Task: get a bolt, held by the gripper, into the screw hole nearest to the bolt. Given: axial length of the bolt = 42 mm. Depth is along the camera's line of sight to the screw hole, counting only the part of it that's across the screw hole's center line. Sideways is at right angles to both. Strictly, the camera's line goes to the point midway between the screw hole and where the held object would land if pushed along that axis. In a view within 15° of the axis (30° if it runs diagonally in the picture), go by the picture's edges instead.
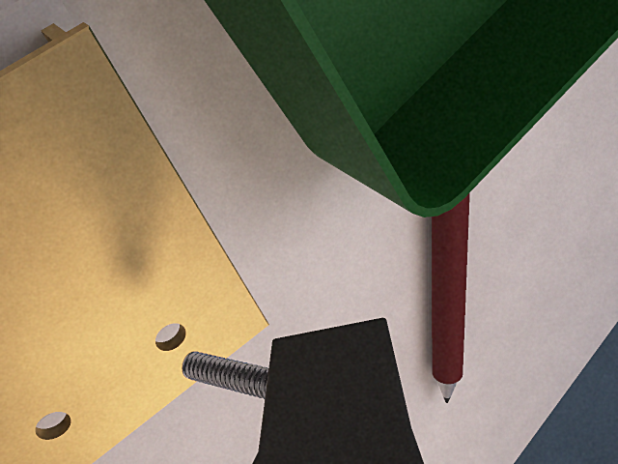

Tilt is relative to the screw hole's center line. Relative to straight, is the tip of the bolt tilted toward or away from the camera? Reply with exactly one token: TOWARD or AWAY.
AWAY
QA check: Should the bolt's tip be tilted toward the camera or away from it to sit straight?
The tip should be tilted 6° toward the camera.
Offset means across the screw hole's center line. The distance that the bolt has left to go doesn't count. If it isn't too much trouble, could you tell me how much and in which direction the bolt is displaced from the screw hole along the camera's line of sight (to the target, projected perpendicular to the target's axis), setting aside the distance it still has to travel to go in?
4.7 mm toward the camera
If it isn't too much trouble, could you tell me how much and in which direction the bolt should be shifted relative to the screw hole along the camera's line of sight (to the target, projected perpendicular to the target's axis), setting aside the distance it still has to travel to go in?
4.7 mm away from the camera
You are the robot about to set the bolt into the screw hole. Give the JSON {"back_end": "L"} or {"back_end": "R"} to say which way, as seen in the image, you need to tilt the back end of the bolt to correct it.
{"back_end": "L"}
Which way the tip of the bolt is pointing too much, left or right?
It points too much to the left.
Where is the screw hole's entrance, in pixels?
[170, 337]
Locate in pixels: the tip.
[191, 364]
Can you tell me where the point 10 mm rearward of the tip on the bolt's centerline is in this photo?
[226, 373]
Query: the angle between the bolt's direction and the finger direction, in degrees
56
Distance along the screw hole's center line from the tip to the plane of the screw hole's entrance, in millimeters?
16.0 mm
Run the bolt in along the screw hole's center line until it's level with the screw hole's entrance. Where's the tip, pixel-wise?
[162, 324]
